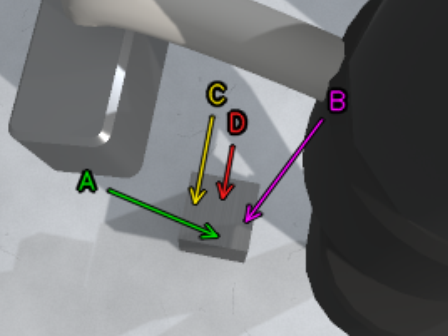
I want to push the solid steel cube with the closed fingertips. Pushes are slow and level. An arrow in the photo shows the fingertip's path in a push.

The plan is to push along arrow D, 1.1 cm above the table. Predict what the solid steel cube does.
It slides along with almost no turn.
